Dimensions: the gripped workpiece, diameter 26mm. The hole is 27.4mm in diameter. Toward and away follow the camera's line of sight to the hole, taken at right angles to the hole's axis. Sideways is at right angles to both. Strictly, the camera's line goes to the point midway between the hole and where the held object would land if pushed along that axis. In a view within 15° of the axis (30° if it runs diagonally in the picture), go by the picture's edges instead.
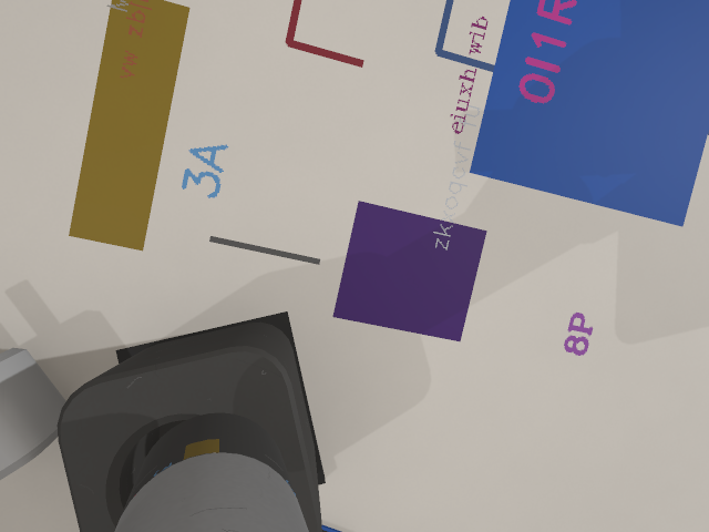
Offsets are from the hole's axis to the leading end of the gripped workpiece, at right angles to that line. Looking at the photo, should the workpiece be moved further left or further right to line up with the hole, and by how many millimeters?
Further left, 5.0 mm
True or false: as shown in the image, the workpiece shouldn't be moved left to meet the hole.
False
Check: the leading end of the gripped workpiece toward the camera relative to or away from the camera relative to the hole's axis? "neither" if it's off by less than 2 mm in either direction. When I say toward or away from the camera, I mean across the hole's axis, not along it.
Toward
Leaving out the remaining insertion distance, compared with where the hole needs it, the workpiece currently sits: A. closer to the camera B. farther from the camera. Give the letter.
A
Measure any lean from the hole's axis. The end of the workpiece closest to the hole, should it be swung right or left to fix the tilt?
It should be swung right.
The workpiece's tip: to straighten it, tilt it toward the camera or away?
Toward, by 5°.
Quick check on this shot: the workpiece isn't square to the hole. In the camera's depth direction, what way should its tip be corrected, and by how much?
Toward the camera, 5°
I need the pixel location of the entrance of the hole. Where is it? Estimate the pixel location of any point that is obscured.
(184, 487)
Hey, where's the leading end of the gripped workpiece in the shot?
(213, 484)
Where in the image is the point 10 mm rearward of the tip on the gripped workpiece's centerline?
(212, 509)
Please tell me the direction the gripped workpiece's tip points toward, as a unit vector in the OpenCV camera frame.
[-0.27, 0.03, 0.96]
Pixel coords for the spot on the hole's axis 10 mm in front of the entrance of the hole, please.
(171, 512)
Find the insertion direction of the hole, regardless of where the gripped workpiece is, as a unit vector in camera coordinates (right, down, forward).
[-0.12, -0.01, 0.99]
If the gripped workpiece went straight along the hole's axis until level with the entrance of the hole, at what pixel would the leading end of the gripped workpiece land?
(225, 452)
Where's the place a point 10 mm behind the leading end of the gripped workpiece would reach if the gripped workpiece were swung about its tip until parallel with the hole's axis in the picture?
(202, 512)
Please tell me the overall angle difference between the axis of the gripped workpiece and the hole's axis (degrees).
9°
